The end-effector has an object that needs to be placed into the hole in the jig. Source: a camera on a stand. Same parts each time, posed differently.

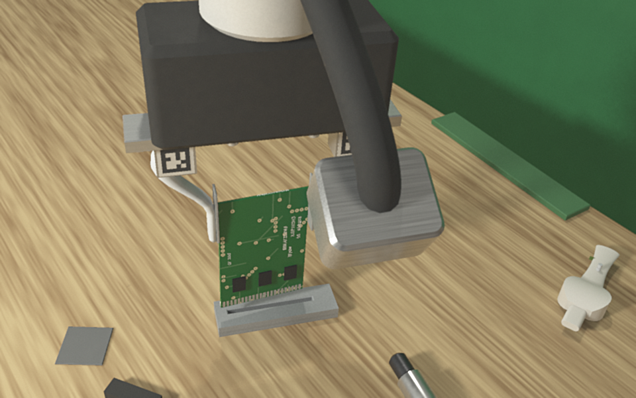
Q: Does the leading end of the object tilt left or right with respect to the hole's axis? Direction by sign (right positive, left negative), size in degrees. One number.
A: -0.7
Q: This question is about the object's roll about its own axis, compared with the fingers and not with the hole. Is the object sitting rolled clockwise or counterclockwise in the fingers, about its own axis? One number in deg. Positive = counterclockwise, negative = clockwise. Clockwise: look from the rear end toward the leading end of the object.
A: 7.5
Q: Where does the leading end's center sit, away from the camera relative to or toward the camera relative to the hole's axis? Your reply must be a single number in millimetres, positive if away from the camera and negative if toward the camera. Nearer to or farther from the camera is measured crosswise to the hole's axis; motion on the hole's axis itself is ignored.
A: -1.3
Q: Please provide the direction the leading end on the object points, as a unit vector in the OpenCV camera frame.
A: [-0.07, 0.82, 0.58]

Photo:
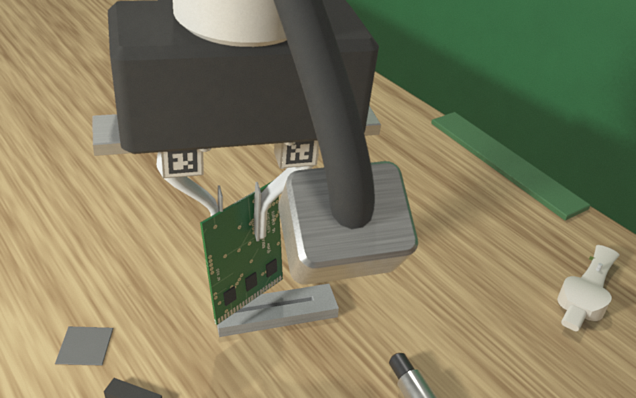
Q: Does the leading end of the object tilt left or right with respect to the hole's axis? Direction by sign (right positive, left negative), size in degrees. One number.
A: 3.5
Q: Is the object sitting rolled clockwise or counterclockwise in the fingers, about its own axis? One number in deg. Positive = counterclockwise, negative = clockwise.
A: 30.4
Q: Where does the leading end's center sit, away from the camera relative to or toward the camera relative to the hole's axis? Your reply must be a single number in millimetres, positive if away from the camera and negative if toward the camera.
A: -5.5
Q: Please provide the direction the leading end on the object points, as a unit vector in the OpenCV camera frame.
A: [0.01, 0.79, 0.61]

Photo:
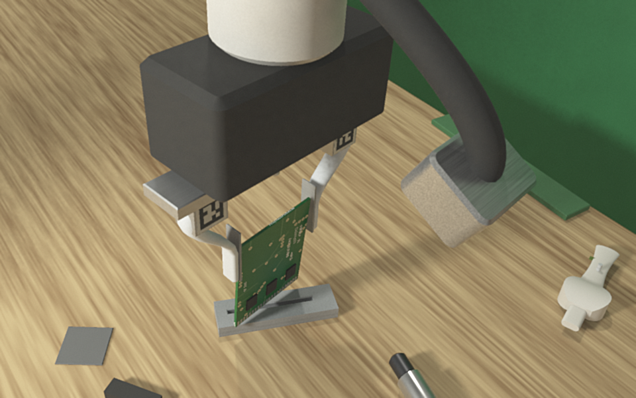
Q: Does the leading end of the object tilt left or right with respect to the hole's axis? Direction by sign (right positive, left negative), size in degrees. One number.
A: -3.1
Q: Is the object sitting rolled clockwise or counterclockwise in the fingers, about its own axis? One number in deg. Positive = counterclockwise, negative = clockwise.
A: 0.3
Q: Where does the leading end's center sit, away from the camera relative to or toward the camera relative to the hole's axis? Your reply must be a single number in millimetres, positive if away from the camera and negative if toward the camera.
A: -1.4
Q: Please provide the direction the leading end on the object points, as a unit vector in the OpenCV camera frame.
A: [-0.12, 0.67, 0.74]

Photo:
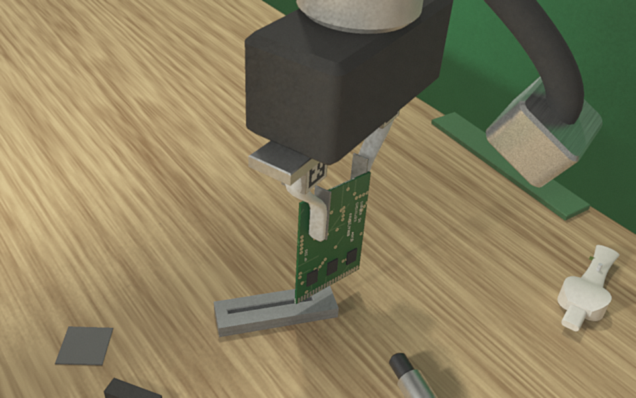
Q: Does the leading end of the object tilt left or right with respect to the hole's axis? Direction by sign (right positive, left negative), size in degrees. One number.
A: 0.2
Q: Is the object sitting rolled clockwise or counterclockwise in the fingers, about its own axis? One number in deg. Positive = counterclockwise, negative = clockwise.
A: -15.9
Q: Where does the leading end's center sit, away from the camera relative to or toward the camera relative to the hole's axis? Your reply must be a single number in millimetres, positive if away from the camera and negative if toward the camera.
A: 10.7
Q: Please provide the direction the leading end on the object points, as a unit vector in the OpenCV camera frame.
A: [-0.05, 0.80, 0.59]

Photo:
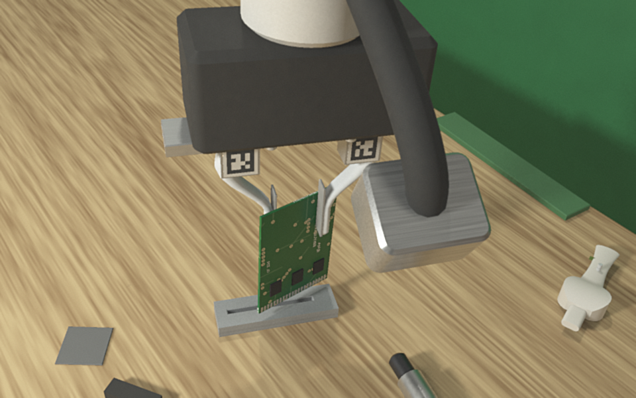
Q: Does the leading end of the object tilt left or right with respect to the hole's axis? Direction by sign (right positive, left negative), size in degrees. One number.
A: -0.9
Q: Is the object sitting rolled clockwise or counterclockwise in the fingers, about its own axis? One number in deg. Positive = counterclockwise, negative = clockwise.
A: 23.1
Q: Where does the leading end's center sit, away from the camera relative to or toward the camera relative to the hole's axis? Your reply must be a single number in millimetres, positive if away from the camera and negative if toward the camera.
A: 2.8
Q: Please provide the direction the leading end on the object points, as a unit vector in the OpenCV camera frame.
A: [-0.07, 0.77, 0.63]

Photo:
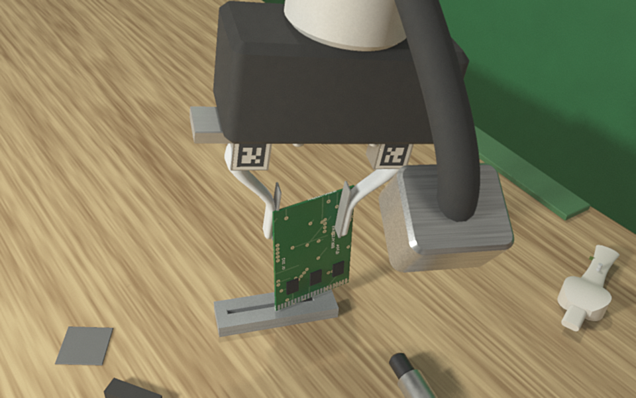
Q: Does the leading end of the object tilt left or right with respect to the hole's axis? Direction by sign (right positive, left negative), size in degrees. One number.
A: 2.1
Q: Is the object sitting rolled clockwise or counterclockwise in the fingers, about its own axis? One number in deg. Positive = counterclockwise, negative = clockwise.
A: 15.7
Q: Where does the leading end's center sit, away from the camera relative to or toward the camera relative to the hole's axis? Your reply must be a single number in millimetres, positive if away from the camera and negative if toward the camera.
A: 6.2
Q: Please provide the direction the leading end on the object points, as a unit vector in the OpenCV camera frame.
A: [-0.02, 0.80, 0.60]

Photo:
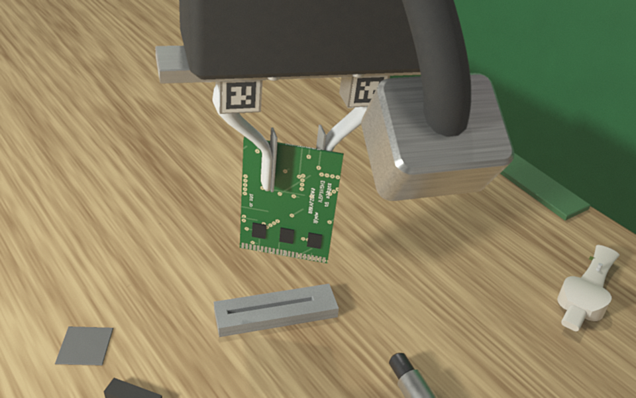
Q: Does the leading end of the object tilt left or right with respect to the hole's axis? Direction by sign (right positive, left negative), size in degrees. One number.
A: -2.5
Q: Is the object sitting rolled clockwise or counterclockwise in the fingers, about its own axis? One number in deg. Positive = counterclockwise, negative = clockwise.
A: -23.8
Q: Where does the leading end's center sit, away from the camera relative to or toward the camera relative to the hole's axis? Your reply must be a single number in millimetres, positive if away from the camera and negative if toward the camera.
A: 1.7
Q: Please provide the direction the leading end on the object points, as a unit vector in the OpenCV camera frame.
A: [-0.10, 0.79, 0.61]

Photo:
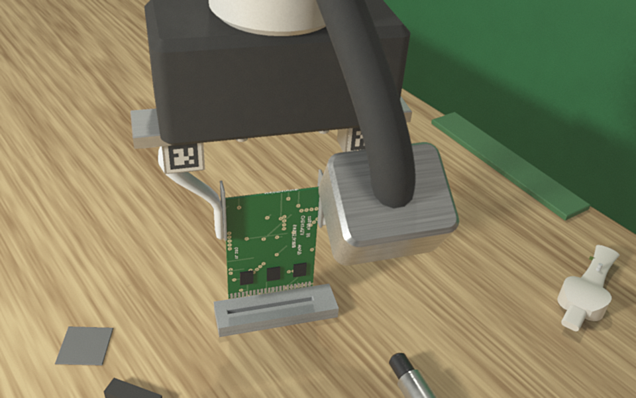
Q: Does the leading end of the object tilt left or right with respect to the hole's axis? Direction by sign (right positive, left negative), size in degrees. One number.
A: 0.0
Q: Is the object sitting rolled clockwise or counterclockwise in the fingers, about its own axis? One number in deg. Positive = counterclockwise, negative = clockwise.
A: 0.0
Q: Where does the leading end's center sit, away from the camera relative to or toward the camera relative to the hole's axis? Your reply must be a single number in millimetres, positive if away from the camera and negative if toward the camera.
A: 0.0
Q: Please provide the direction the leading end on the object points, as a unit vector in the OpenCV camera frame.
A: [-0.06, 0.78, 0.62]
